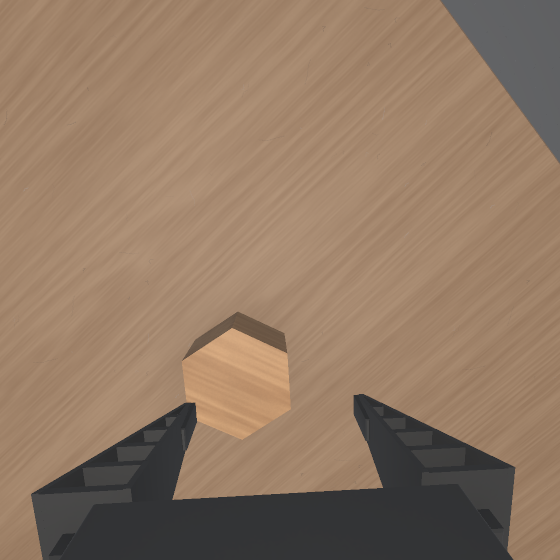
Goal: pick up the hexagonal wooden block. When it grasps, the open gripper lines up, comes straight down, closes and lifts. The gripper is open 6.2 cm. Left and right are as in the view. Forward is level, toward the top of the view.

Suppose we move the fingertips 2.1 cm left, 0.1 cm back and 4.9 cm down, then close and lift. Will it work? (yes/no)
yes

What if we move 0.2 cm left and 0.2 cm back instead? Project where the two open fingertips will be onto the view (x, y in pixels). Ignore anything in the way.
[190, 417] and [347, 409]

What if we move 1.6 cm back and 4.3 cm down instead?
[215, 394] and [331, 388]

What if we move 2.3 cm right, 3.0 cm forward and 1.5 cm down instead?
[256, 326] and [400, 320]

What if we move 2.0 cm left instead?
[145, 413] and [304, 405]

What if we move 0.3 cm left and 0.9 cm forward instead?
[188, 391] and [346, 383]

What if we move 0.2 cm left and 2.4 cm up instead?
[173, 453] and [364, 443]

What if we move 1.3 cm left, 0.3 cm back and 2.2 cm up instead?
[143, 457] and [331, 447]

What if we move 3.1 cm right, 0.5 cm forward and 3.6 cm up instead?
[278, 462] and [491, 451]
